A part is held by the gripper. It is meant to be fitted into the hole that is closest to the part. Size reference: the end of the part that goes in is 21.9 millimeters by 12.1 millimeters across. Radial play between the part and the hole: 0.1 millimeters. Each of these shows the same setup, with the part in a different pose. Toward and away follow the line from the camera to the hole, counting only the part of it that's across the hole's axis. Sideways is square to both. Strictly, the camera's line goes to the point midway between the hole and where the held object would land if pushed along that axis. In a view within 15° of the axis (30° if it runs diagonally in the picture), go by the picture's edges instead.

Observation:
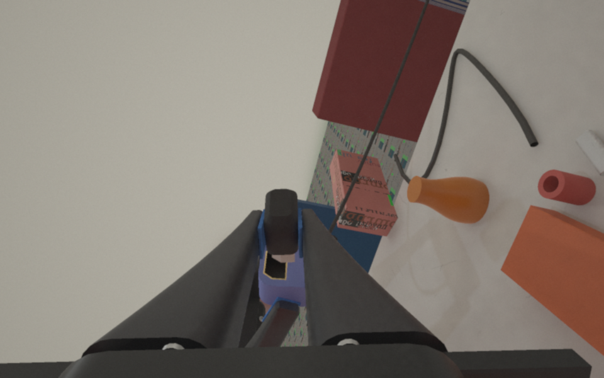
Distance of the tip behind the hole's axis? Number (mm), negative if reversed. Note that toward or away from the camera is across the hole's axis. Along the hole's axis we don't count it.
-5
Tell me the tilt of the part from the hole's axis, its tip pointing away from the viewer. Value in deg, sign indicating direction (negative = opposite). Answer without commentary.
4
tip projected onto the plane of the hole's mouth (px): (282, 270)

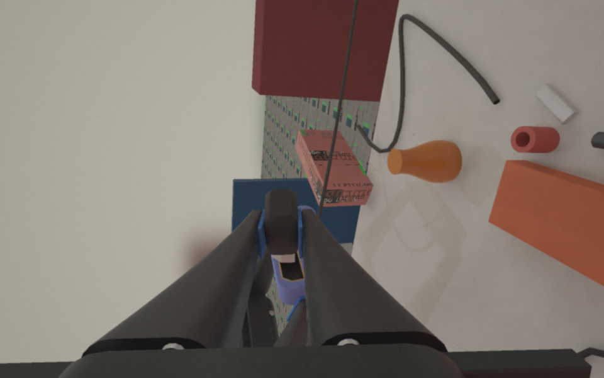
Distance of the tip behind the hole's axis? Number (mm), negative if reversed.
-5
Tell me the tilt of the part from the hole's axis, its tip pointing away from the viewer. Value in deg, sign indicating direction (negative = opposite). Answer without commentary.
0
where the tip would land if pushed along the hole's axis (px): (285, 272)

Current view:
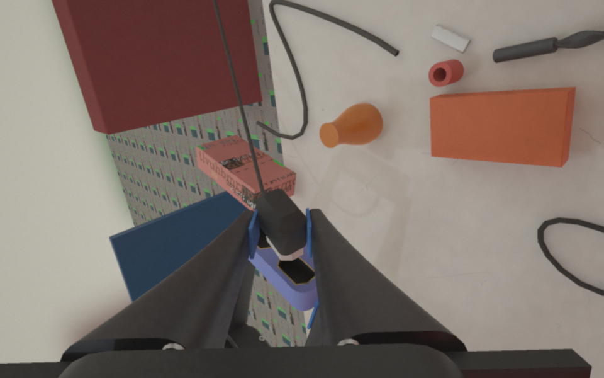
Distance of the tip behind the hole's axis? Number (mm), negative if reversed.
8
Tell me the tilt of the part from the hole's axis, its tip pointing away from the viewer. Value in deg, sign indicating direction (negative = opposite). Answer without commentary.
1
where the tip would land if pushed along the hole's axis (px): (284, 257)

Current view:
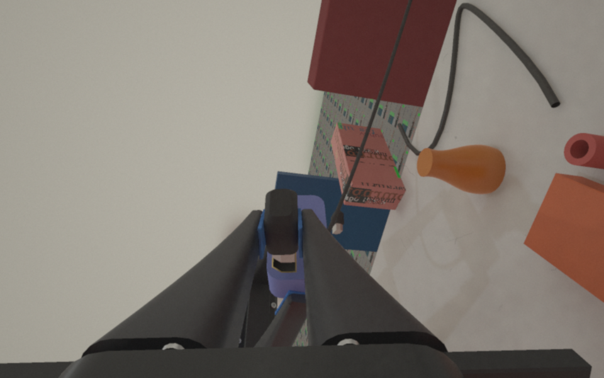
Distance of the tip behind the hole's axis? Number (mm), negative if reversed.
0
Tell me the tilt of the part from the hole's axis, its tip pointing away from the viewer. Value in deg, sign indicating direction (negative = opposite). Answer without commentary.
0
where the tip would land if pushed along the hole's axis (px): (284, 254)

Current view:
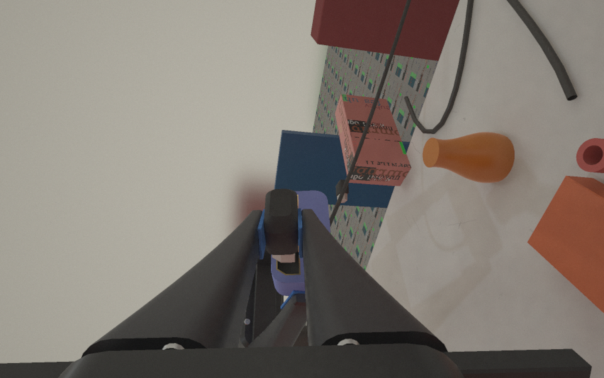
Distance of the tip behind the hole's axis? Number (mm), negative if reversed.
1
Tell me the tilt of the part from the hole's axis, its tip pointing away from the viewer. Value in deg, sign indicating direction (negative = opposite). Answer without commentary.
-8
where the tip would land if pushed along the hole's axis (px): (285, 255)

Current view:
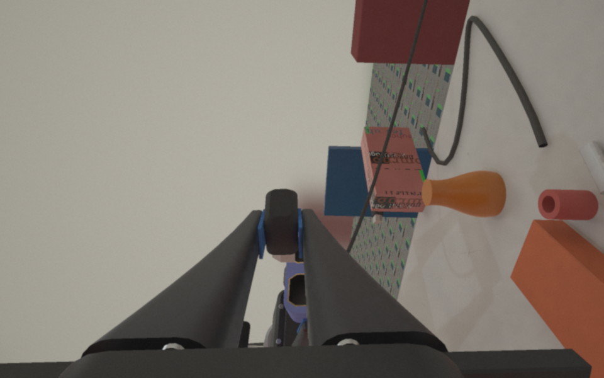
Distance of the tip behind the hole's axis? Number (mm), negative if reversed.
-4
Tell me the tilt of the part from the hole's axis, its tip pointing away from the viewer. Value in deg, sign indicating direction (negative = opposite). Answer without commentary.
-1
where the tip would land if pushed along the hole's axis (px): (304, 291)

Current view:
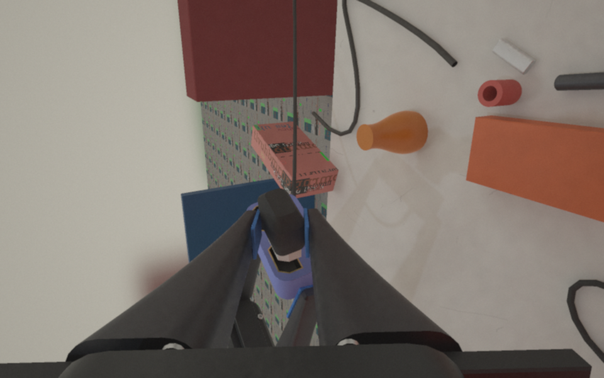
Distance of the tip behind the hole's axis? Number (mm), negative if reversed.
0
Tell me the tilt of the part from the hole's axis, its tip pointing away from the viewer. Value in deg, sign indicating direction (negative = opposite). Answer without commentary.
0
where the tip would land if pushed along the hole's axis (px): (283, 256)
